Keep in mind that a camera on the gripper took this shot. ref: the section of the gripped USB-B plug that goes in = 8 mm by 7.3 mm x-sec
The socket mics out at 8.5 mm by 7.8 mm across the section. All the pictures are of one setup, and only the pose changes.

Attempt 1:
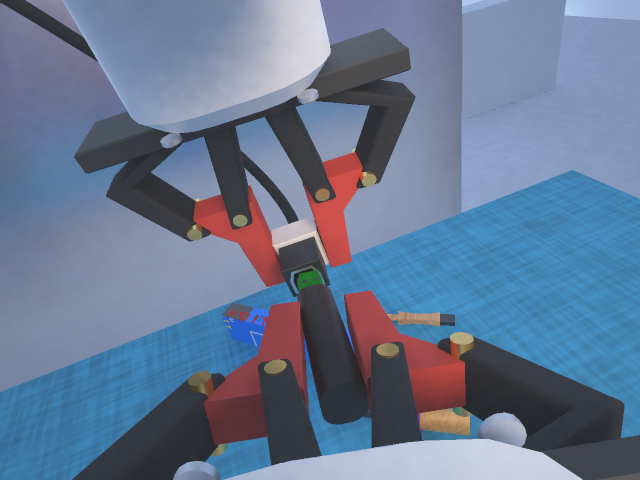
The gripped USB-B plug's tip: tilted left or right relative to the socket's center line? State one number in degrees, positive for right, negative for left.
-2.8
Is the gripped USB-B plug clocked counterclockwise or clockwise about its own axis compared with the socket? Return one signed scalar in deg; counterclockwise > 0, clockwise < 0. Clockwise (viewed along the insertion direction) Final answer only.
-11.6
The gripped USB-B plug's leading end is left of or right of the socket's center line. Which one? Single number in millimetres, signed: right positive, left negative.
1.0
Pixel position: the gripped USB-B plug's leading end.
[309, 281]

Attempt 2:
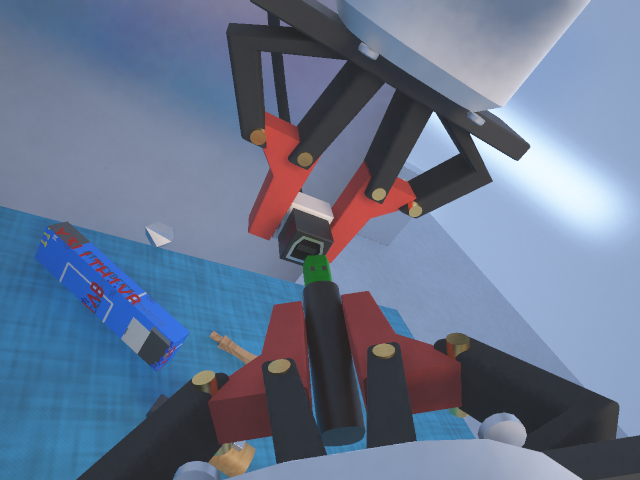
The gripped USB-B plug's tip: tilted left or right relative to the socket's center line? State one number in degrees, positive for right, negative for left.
1.7
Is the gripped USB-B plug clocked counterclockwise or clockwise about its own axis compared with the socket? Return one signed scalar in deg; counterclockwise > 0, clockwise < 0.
25.3
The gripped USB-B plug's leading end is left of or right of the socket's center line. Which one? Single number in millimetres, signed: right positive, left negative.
2.1
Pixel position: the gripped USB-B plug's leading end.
[315, 262]

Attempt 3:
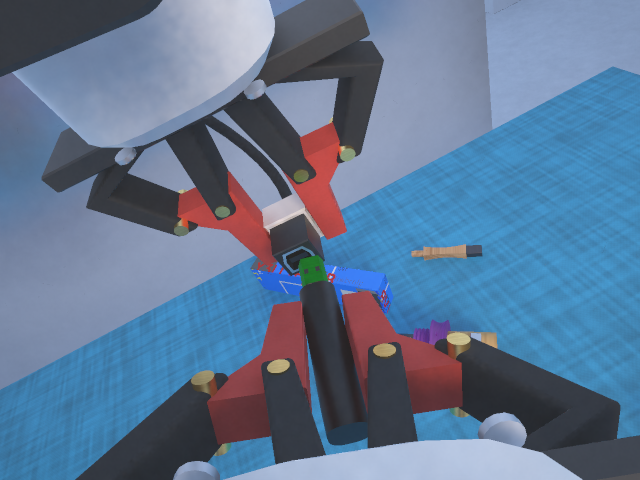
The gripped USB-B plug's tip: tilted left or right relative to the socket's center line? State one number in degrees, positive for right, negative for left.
-1.9
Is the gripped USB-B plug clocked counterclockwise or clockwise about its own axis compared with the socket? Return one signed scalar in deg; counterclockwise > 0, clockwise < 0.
-16.8
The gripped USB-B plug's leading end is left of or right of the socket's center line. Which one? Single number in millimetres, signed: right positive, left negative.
3.4
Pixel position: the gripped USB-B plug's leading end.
[310, 264]

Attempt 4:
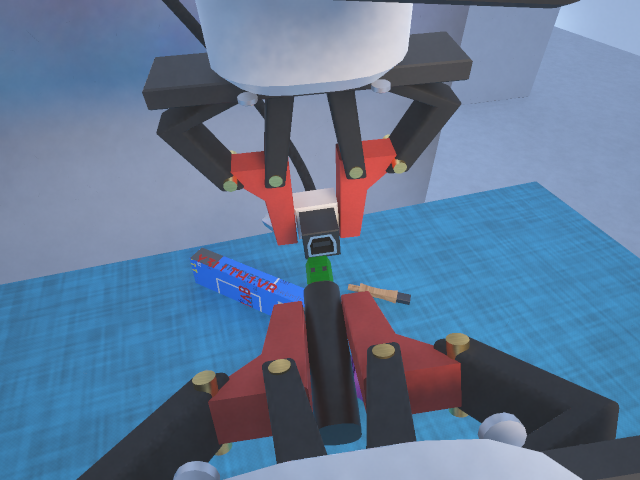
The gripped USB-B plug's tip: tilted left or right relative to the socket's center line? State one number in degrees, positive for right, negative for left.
1.5
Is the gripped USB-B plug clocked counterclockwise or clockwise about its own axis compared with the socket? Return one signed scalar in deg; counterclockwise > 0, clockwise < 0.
0.0
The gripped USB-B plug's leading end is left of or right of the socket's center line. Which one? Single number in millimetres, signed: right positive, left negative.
-2.3
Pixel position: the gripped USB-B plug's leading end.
[318, 264]

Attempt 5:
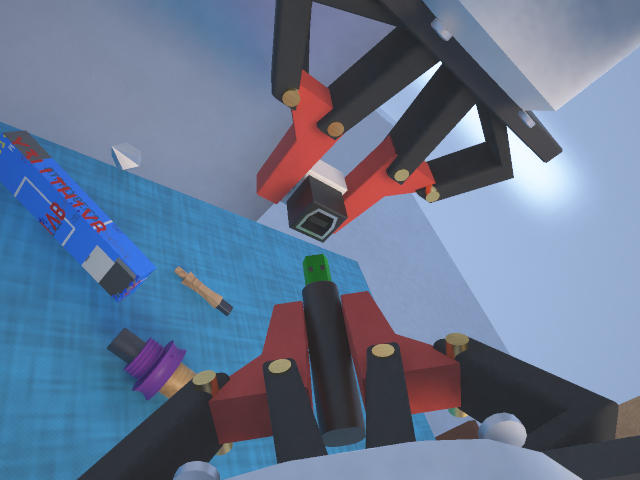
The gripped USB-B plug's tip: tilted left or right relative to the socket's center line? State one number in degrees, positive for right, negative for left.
-0.2
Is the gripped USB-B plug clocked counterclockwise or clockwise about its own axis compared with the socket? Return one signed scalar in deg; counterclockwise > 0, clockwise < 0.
40.9
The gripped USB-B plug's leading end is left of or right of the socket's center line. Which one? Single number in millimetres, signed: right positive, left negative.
-3.0
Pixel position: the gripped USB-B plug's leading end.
[315, 262]

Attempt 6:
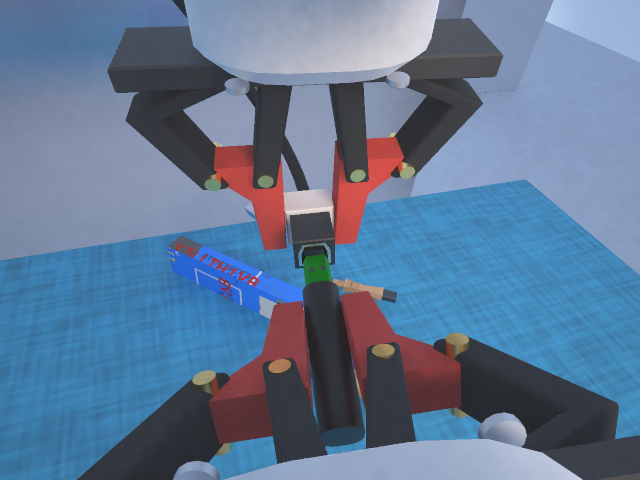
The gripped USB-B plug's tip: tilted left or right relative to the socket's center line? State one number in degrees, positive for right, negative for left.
0.0
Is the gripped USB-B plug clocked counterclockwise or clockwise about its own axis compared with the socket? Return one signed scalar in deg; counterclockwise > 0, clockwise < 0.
0.0
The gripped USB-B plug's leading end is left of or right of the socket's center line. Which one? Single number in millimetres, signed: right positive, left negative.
0.0
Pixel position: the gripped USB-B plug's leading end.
[315, 262]

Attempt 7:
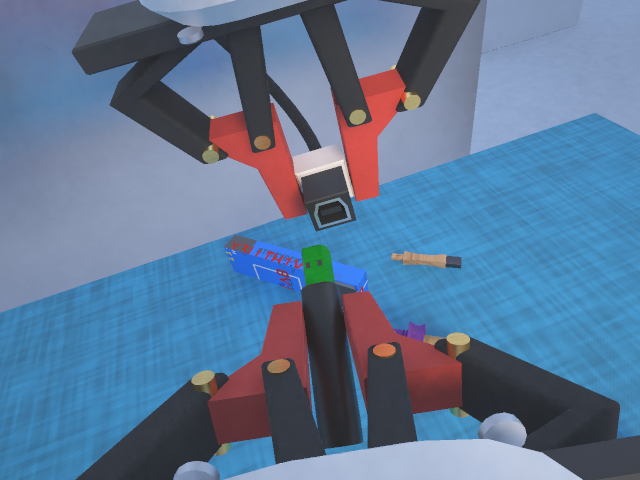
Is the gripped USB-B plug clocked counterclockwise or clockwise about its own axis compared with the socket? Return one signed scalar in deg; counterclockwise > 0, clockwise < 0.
2.4
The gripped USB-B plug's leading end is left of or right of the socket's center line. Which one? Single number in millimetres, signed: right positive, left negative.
-7.1
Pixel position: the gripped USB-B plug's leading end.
[314, 250]

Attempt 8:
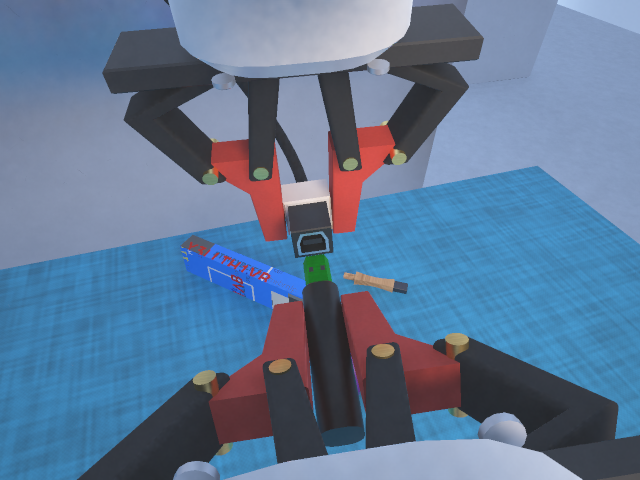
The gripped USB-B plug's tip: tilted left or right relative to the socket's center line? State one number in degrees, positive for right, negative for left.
0.0
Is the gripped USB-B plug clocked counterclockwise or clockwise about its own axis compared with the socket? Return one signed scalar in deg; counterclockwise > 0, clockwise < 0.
0.0
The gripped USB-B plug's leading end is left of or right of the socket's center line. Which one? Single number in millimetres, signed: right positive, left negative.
0.0
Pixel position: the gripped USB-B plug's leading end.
[315, 262]
